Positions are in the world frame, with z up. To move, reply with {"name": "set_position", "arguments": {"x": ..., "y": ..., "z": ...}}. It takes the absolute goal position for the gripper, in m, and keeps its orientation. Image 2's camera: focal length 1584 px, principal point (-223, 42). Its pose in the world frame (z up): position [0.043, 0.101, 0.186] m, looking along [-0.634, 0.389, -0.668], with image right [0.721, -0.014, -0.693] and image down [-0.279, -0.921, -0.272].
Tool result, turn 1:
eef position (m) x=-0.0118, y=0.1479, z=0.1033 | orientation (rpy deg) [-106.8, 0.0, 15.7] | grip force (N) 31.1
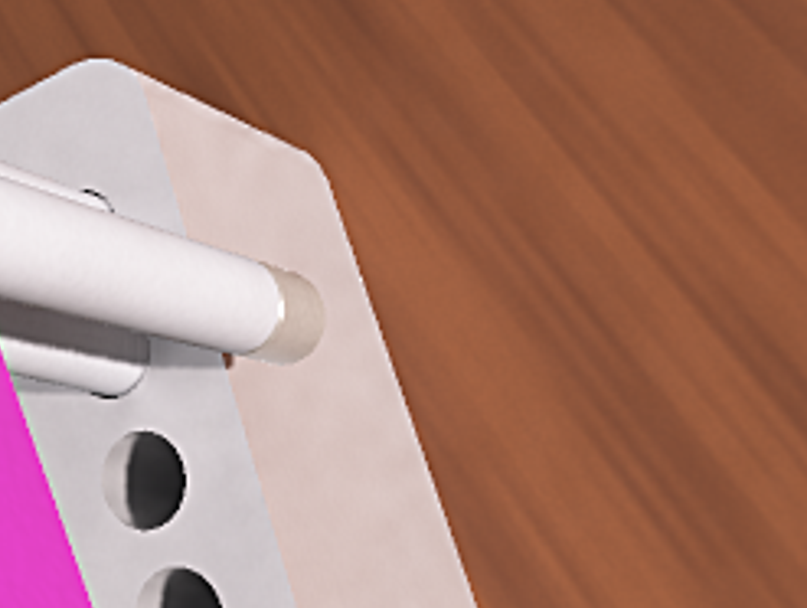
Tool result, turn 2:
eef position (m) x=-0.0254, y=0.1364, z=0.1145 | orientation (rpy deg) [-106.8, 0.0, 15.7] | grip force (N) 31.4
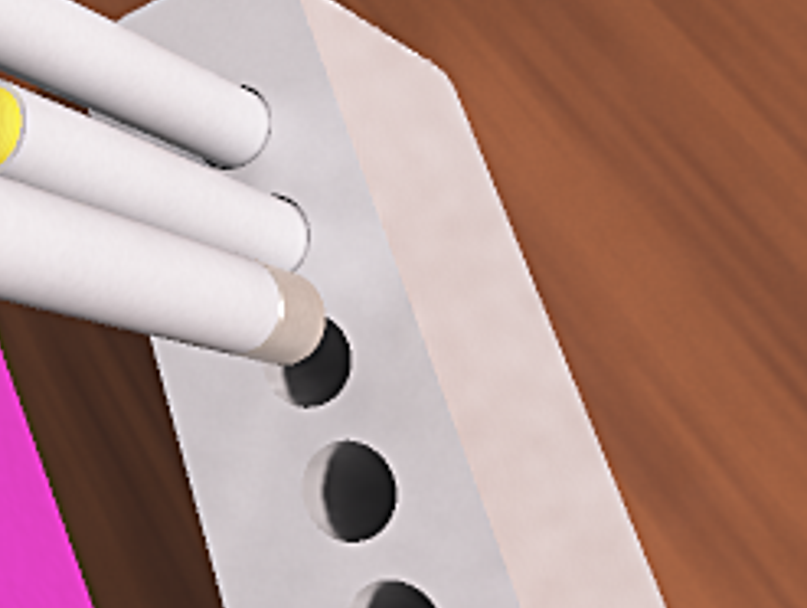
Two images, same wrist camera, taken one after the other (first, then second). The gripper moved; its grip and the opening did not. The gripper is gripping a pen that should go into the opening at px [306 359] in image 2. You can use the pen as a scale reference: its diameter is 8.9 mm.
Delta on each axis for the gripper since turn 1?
x=-0.0136, y=-0.0115, z=0.0112

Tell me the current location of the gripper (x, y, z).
x=-0.0254, y=0.1364, z=0.1145

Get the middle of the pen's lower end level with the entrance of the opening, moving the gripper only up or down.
{"name": "set_position", "arguments": {"x": -0.0254, "y": 0.1364, "z": 0.1015}}

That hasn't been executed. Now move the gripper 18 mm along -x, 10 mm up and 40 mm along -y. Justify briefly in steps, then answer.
Now at x=-0.0254, y=0.1364, z=0.1145
Move by x=-0.0180, y=-0.0400, z=0.0100
x: -0.0254 - 0.0180 = -0.0434
y: 0.1364 - 0.0400 = 0.0964
z: 0.1145 + 0.0100 = 0.1245
Answer: {"name": "set_position", "arguments": {"x": -0.0434, "y": 0.0964, "z": 0.1245}}

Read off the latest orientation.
[-106.8, 0.0, 15.7]
